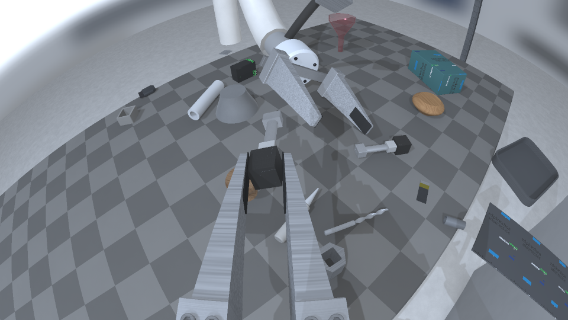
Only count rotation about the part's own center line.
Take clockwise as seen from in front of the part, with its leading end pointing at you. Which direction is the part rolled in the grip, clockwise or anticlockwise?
Clockwise
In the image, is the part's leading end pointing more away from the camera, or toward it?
Away
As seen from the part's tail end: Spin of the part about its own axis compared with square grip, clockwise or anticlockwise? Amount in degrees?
Anticlockwise, 16°
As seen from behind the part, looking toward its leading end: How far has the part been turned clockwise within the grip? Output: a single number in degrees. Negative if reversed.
-16
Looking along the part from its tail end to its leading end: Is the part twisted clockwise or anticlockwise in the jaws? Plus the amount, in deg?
Anticlockwise, 16°
